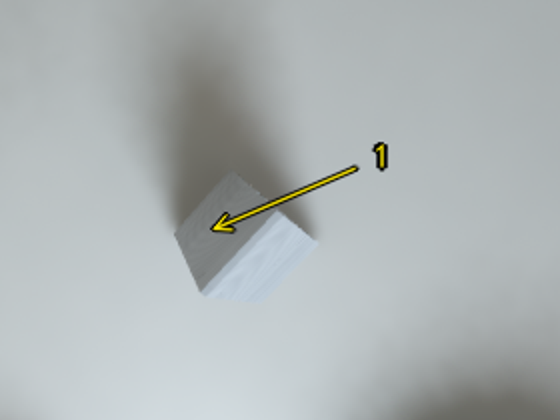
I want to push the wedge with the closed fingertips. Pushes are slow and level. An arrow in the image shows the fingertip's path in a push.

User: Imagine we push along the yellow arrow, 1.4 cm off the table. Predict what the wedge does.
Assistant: It slides, and turns counterclockwise by about 30° (seen from above).
